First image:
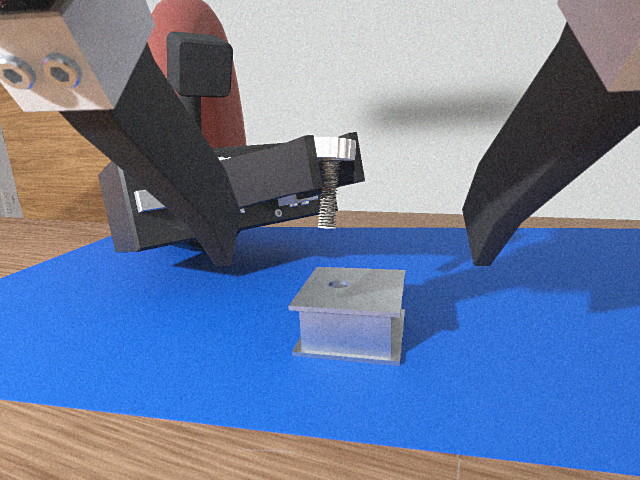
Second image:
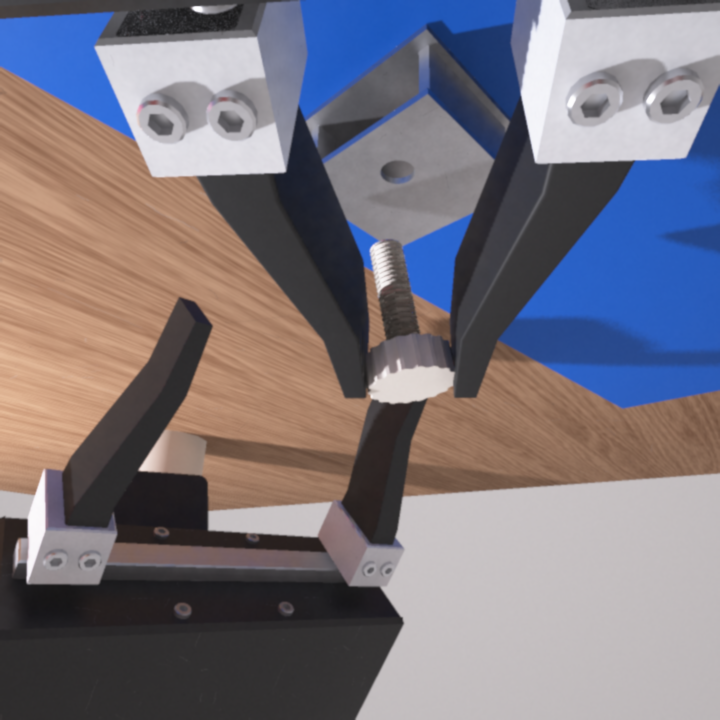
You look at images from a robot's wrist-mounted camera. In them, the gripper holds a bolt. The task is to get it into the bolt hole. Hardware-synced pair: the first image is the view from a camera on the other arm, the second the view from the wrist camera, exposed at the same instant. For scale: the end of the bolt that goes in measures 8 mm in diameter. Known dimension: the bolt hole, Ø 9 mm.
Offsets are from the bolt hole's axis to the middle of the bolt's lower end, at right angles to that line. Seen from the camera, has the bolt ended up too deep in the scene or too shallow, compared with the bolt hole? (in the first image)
Too deep
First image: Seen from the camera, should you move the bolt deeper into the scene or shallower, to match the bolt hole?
Shallower
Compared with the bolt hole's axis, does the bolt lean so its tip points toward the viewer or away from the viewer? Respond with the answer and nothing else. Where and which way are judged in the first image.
Toward
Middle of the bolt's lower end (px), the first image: (327, 227)
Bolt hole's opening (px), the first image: (338, 284)
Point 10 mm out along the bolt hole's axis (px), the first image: (338, 262)
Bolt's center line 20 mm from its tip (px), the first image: (330, 179)
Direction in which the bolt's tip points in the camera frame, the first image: [-0.06, 0.99, 0.13]
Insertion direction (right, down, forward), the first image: [0.05, 0.96, 0.26]
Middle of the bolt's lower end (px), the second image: (385, 248)
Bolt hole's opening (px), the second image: (397, 172)
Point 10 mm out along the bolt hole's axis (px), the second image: (397, 204)
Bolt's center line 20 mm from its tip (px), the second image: (400, 321)
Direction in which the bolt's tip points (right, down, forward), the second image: [-0.14, -0.89, 0.43]
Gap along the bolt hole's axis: 25.2 mm
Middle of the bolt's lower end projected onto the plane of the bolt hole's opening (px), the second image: (387, 164)
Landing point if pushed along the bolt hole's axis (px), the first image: (329, 283)
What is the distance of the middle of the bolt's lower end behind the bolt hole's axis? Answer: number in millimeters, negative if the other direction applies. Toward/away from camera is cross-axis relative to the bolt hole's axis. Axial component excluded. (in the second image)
-3.1
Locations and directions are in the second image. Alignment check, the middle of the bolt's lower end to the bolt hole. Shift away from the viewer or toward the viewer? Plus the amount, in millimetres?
Away, 3.1 mm
